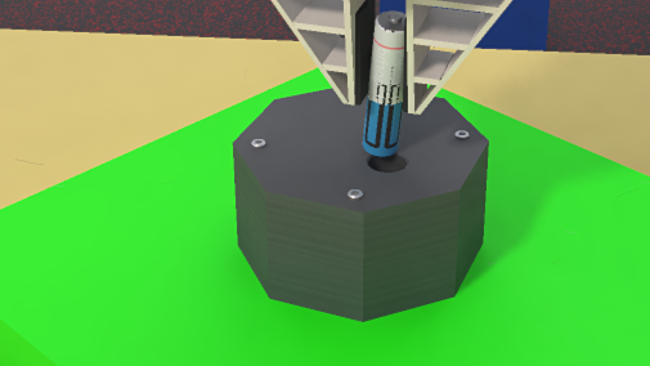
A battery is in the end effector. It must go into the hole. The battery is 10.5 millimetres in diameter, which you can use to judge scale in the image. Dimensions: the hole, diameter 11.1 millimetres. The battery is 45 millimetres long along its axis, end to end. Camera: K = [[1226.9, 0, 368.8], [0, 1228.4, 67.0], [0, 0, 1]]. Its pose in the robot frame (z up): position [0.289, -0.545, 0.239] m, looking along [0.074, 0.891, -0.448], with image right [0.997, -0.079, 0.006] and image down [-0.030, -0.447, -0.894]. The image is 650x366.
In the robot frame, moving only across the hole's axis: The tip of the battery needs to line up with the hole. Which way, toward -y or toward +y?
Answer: -y
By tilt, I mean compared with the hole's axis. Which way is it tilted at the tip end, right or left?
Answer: left
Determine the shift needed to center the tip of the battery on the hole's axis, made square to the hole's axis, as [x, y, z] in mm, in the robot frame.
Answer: [1.5, -7.2, 0.0]
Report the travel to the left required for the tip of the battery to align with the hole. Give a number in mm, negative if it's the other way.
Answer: -2
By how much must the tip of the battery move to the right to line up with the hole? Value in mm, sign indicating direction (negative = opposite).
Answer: 2
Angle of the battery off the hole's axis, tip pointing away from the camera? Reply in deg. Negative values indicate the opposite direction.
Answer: 9
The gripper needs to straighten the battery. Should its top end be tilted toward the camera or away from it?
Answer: away
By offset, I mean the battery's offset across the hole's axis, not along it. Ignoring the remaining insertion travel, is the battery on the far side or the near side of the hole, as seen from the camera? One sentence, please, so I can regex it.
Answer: It is on the far side.
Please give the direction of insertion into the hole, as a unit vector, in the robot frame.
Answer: [0.00, 0.00, -1.00]
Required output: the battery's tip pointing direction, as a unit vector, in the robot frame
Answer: [-0.07, 0.17, -0.98]
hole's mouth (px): (387, 161)
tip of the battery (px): (380, 145)
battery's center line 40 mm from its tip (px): (393, 32)
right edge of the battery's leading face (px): (397, 147)
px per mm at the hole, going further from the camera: 1.8
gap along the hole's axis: 1 mm
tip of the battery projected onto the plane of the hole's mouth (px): (380, 148)
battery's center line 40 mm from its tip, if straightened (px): (381, 21)
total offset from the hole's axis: 7 mm
